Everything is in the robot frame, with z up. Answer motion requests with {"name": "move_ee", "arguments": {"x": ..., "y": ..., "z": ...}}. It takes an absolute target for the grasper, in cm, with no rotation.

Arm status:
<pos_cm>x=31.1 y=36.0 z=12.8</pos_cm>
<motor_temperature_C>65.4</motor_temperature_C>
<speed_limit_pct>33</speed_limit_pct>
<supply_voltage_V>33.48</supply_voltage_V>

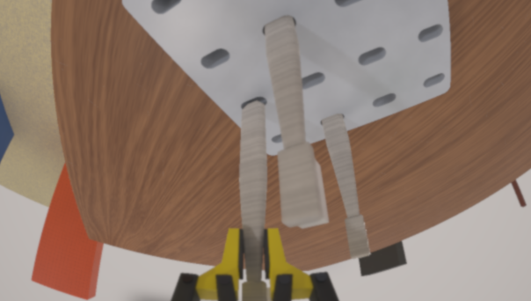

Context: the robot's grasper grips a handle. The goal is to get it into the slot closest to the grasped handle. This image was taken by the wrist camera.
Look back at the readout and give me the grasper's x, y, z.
x=31.1 y=36.0 z=12.8

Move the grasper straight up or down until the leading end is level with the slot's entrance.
{"name": "move_ee", "arguments": {"x": 31.1, "y": 36.0, "z": 12.7}}
